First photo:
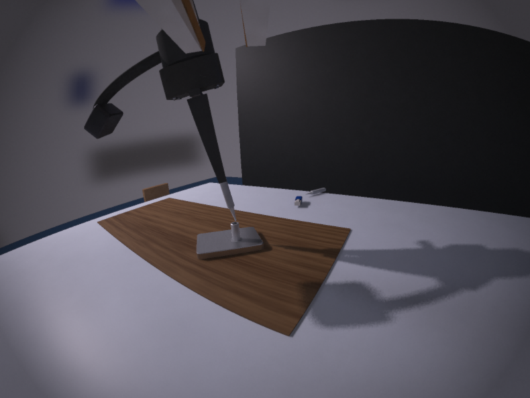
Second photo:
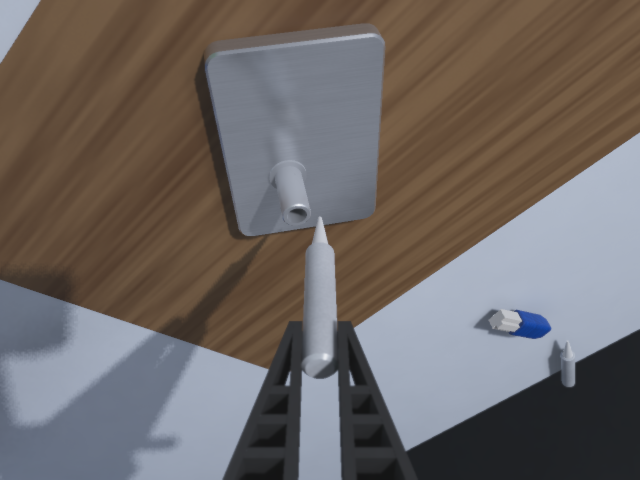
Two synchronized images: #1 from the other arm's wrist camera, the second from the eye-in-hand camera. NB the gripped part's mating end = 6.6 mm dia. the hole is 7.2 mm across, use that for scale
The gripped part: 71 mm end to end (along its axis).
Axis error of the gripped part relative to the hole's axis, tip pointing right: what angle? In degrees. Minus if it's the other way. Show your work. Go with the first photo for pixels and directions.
Tip at (235, 220)
50 mm back along its center line: (224, 186)
If it were straight, that would be at (232, 182)
The difference has a component of 7.9 px left
At about 0.82 px/mm, that's 7.9 / 0.82 = 9.6 mm
Its back end leans asin(9.6 / 50) = 11° that way, so its tip points right
Answer: 11

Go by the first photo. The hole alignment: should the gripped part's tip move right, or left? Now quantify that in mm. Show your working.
Tip at (235, 220), hole at (234, 223)
Gap along the axis ≈ 0.3 mm
Pushed straight in, it lands at (235, 220)
Its miss has a component of 1.3 px right
Scale that way ≈ 0.78 px/mm
Offset = 1.3 / 0.78 = 1.7 mm
Answer: 1.7 mm left

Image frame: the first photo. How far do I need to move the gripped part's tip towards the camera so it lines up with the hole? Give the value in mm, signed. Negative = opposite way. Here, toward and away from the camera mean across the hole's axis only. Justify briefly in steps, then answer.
The first photo: tip at (235, 220), hole at (234, 223)
The second photo: tip at (319, 218), hole at (296, 215)
Let g be the gap along the axis, d the offset away from the first photo's camera, and s the offset to the right in the first photo
s ≈ 1.7 mm
In the first photo it looks 3.4 mm out along the axis: 0.93 g + 0.37 d = 3.4
In the second photo it looks 8.0 mm across the axis (right is positive): 0.98 d - 0.2 s = 8.0
Solving: g = 0.3 mm, d = 8.5 mm
Answer: 8.5

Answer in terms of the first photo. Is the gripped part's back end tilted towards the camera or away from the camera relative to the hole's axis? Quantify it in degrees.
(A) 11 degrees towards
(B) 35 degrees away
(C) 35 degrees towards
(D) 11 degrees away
A

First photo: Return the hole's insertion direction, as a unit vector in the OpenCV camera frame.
[0.05, 0.96, 0.27]

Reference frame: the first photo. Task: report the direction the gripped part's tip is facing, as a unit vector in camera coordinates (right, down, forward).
[0.20, 0.86, 0.48]

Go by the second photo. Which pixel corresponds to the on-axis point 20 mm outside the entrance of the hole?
(306, 256)

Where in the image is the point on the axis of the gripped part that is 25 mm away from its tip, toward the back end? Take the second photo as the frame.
(319, 259)

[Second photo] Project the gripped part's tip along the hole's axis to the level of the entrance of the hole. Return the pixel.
(319, 217)

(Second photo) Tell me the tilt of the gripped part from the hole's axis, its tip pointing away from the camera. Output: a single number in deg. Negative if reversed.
14

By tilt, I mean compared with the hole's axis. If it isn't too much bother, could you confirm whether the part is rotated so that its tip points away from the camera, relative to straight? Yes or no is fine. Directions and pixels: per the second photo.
Yes
